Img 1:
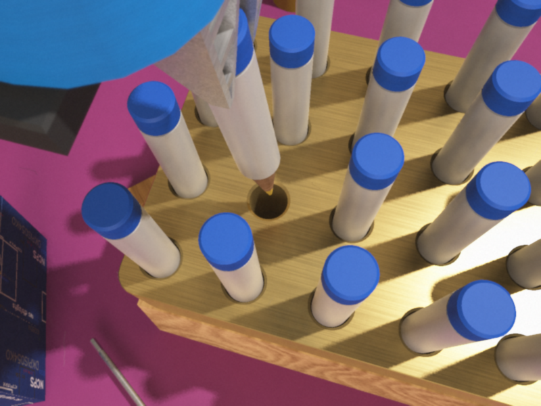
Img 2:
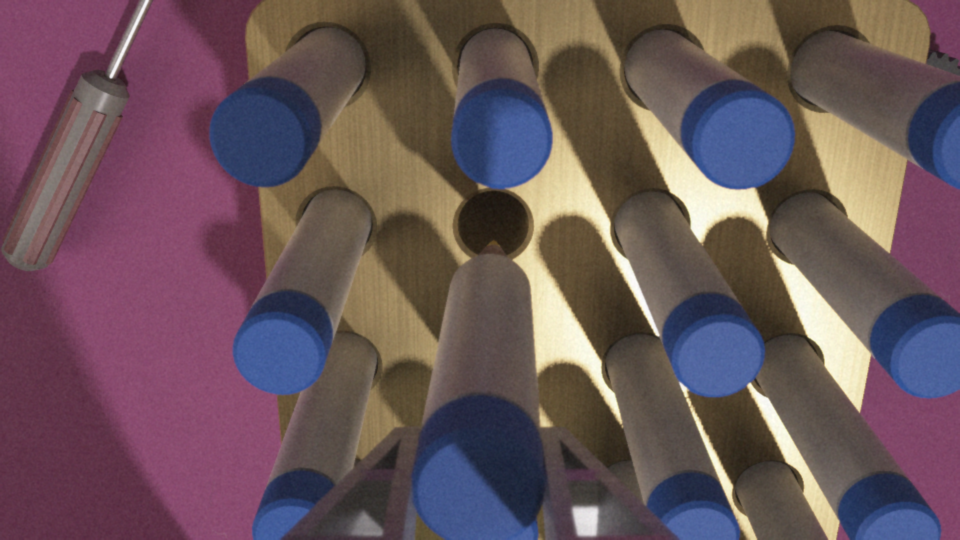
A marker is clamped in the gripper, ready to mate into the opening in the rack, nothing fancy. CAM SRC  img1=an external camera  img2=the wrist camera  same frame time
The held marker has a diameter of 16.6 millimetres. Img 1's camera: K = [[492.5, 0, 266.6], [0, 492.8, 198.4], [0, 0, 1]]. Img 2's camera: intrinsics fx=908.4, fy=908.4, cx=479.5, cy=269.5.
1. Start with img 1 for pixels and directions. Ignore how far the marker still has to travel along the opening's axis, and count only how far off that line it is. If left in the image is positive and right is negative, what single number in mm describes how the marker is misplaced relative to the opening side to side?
-1 mm
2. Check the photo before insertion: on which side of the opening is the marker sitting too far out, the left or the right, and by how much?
The right, 1 mm
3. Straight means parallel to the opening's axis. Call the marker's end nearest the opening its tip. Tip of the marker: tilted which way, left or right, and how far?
5° to the right
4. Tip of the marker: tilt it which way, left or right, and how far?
5° to the left
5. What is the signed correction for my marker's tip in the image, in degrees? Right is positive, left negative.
-5°
